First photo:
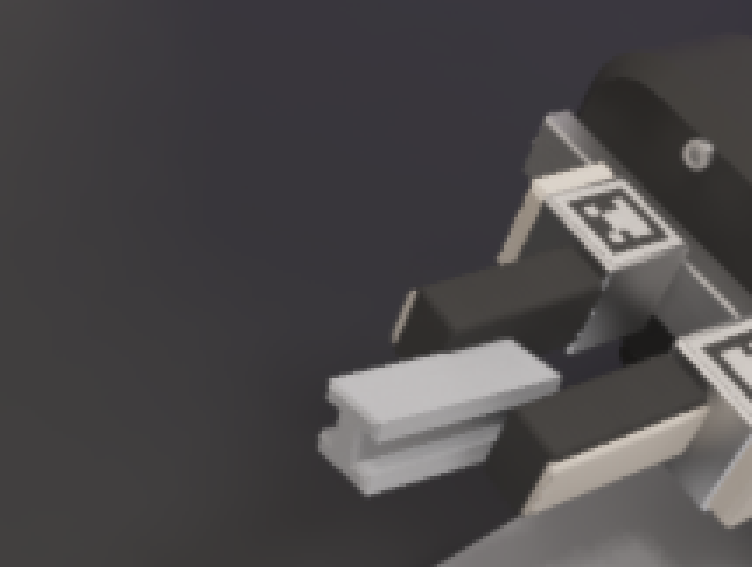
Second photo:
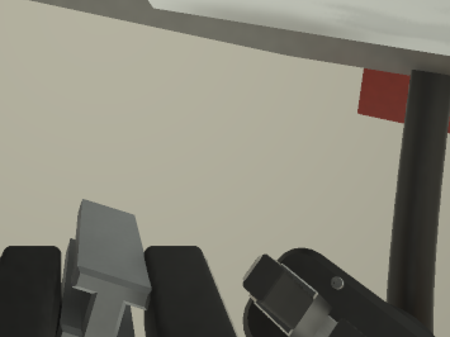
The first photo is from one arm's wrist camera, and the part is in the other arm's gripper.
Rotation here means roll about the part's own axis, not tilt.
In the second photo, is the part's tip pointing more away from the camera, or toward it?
Away

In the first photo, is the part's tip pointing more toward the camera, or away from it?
Toward

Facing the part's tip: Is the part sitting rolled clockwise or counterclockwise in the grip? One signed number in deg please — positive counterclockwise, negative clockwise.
17
